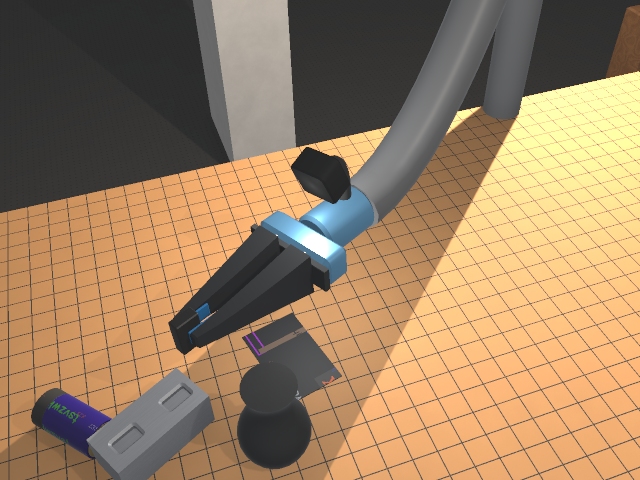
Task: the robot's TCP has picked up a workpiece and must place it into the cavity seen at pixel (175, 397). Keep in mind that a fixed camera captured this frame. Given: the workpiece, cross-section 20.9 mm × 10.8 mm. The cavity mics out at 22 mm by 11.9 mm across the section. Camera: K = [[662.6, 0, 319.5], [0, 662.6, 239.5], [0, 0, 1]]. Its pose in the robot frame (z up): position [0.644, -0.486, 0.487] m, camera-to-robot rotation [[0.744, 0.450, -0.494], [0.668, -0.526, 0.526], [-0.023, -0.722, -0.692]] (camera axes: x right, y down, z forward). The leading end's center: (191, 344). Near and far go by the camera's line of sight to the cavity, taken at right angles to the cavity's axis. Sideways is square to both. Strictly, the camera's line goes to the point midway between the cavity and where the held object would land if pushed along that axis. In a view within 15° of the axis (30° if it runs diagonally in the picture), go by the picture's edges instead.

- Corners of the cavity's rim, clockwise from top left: (160, 401), (181, 384), (191, 392), (169, 410)
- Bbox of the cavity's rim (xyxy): [160, 384, 191, 410]
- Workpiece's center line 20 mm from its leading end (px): (185, 327)
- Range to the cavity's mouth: 55.3 cm
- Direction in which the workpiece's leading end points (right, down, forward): [0.06, 0.74, 0.67]
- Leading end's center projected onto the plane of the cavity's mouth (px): (199, 376)
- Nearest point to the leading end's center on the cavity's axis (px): (166, 365)
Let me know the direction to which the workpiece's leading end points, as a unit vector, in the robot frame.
[0.05, 0.00, -1.00]
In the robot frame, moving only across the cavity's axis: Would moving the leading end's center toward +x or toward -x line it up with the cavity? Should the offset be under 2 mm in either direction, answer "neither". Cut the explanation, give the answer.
neither
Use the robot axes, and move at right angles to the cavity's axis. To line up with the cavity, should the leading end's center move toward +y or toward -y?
-y
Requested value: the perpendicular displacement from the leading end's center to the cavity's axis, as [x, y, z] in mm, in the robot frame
[0.7, -25.0, 0.0]
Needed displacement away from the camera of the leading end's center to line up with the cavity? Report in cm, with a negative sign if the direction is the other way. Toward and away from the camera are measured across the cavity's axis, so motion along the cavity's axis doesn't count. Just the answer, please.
-1.20
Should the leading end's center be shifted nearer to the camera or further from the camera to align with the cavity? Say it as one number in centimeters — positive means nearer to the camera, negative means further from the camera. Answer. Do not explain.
1.20
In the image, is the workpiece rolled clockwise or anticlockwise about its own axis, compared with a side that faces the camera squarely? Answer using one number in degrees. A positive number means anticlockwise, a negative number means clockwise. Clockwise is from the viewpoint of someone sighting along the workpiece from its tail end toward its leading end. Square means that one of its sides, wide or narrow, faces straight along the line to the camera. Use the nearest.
25
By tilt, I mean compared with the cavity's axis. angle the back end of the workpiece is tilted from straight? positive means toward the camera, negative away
-3°
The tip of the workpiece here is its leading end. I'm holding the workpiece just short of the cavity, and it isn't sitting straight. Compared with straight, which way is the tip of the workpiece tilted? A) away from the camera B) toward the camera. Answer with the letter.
B
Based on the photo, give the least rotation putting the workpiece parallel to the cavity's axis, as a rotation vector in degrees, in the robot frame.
[0, 3, 0]
